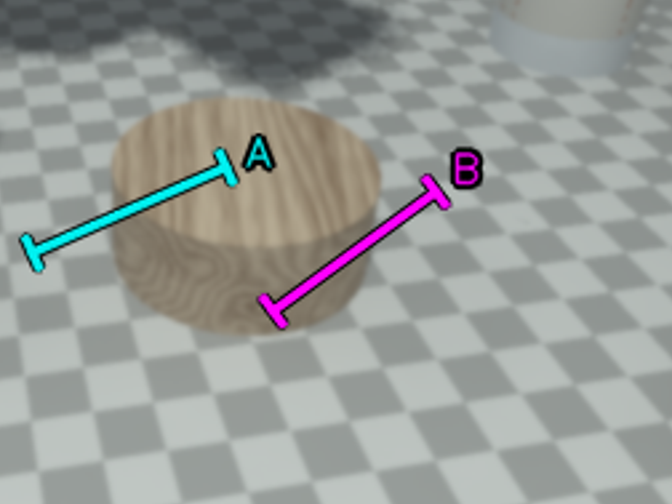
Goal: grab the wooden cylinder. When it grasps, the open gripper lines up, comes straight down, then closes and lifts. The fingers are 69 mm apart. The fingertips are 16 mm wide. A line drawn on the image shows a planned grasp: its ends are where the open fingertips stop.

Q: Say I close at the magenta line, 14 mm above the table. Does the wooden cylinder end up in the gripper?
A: No
